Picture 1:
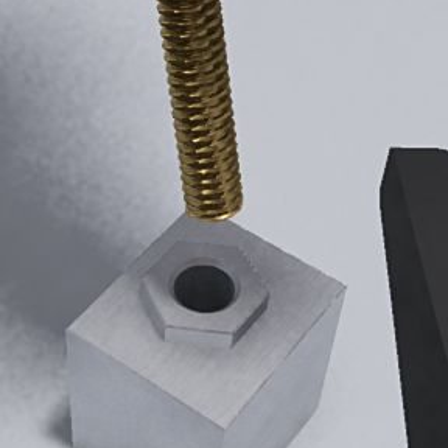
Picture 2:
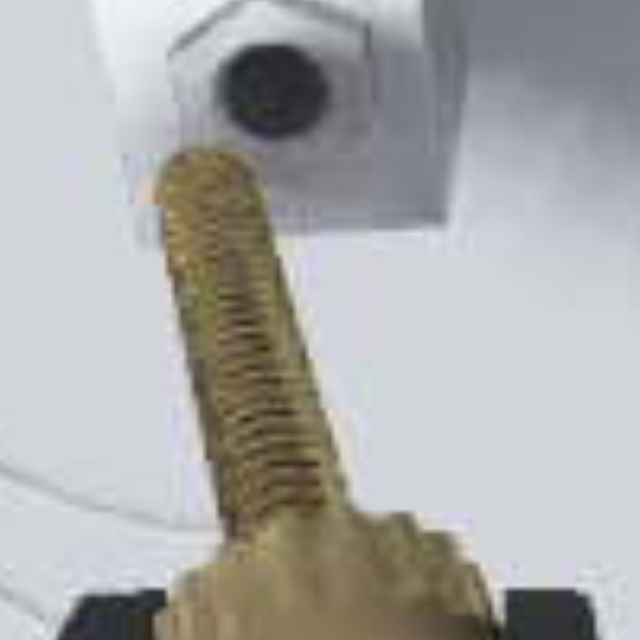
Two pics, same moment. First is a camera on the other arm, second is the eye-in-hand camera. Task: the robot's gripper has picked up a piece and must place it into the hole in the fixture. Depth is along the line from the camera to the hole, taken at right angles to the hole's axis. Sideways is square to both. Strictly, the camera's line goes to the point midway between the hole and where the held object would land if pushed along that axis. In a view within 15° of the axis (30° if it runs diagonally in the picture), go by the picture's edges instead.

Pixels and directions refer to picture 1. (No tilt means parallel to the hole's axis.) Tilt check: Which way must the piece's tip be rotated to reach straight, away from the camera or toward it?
The tip must be rotated 15° away from the camera.

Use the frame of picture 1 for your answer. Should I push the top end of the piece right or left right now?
Right

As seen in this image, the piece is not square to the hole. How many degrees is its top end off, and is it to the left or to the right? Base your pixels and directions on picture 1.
11 degrees, to the left

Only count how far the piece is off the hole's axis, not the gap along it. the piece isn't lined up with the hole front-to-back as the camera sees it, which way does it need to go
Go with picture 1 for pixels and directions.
back, away from the camera

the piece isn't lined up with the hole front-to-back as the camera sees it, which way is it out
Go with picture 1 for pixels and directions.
forward, toward the camera

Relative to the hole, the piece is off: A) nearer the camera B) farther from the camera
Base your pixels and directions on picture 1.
A
